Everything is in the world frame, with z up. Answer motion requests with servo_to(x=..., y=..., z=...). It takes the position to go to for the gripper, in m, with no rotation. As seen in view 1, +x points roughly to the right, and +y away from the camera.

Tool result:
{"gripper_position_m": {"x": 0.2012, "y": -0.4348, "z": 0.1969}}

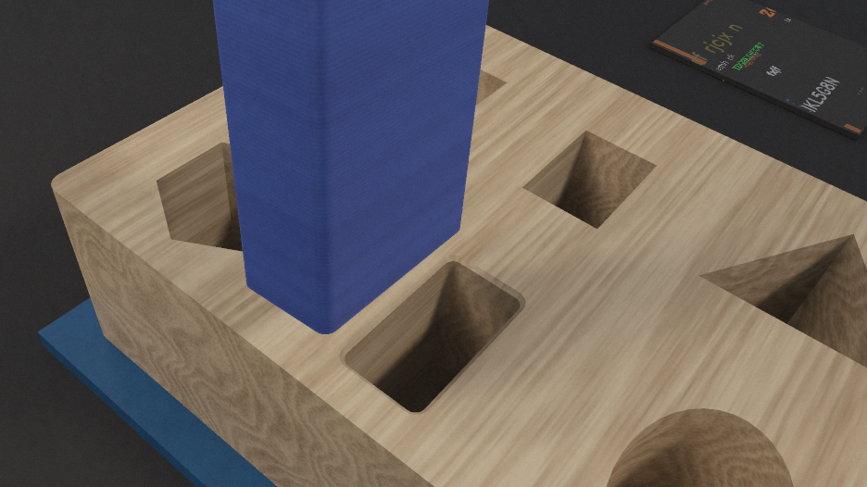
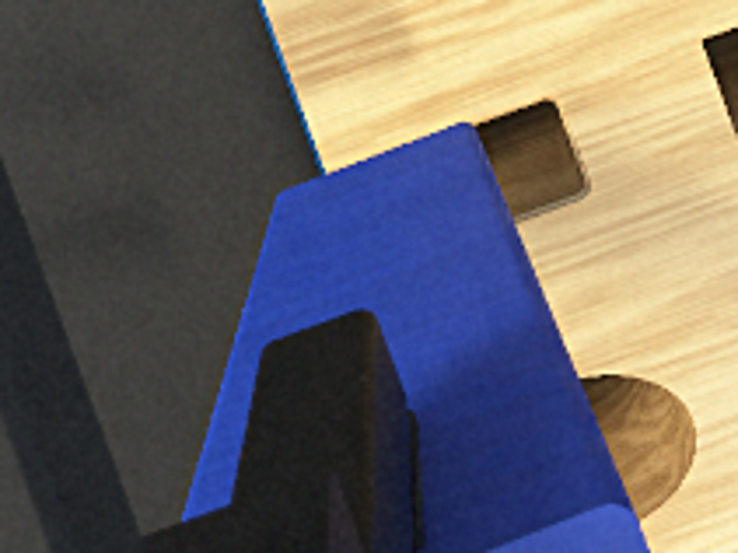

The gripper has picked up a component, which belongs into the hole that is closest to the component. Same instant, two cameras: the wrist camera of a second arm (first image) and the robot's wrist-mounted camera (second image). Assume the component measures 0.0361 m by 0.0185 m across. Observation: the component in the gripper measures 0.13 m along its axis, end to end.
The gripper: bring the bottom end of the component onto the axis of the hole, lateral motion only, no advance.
servo_to(x=0.2172, y=-0.4287, z=0.1969)
